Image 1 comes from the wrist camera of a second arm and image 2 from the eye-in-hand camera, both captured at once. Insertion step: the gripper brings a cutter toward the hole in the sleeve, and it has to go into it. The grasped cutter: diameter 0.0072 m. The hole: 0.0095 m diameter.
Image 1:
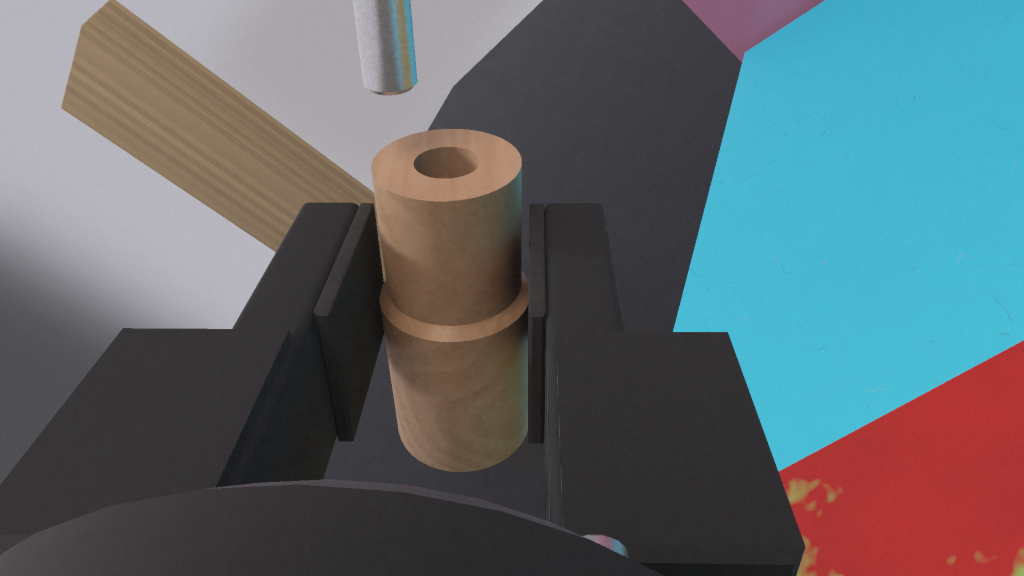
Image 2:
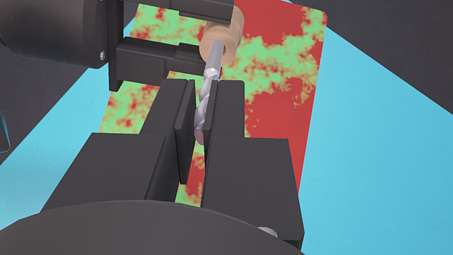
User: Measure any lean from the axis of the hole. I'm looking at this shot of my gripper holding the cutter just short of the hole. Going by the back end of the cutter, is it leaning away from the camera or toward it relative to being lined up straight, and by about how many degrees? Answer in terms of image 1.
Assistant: Away from the camera, 3°
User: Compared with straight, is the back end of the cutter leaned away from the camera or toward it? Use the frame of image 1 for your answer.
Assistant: Away from the camera
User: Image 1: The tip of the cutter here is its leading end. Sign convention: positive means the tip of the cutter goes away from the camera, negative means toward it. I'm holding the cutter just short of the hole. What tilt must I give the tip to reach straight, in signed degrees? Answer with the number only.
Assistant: 3
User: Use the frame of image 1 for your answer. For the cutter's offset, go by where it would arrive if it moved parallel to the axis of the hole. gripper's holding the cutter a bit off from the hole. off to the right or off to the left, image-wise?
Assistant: to the left
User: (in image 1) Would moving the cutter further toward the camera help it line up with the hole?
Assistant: Yes
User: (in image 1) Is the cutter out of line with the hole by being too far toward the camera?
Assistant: No
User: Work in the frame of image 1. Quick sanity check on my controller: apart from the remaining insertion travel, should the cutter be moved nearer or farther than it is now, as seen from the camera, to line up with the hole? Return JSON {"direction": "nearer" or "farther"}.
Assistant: {"direction": "nearer"}
